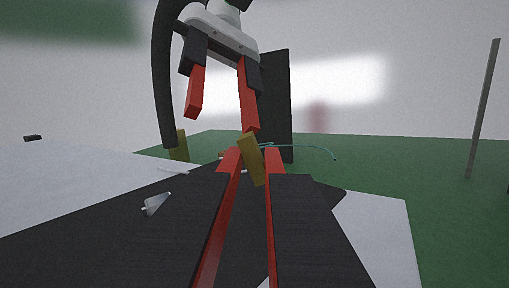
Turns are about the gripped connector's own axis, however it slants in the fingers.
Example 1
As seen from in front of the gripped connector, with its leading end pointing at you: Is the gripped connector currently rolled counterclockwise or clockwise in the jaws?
clockwise
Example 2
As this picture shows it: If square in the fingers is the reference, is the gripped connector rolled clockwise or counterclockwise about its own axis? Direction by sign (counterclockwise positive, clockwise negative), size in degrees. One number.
22
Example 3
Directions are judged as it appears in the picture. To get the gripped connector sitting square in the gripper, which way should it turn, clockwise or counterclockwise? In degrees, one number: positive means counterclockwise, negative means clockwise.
-22
